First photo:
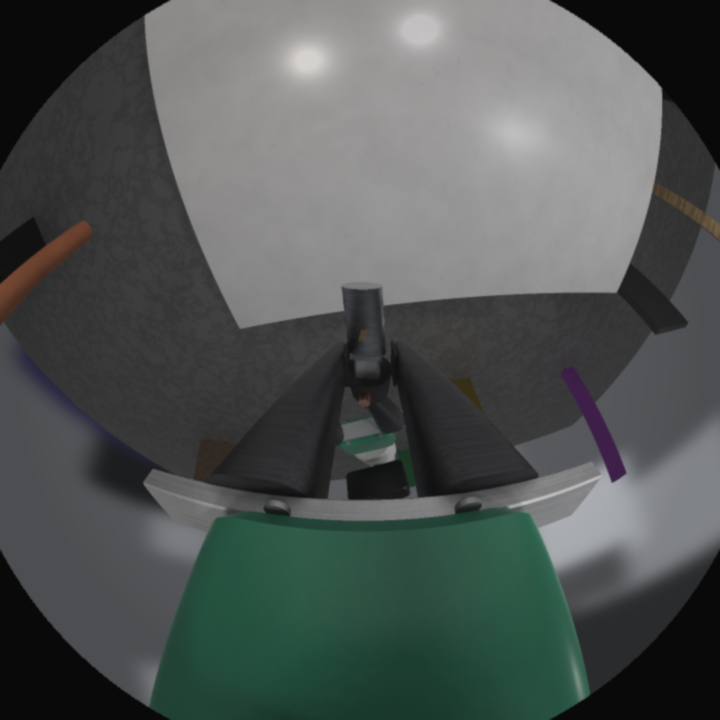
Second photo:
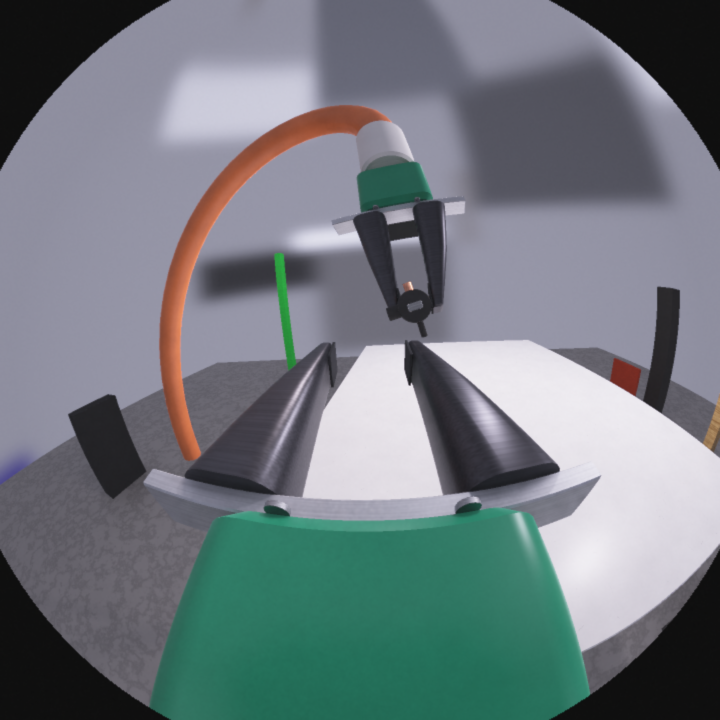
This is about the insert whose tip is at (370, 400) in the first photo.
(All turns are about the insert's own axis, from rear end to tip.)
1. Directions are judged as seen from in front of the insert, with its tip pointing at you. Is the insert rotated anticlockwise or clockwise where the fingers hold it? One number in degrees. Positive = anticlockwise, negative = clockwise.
+10

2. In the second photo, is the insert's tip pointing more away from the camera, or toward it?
Toward

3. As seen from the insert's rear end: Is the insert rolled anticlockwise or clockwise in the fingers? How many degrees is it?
Clockwise, 10 degrees
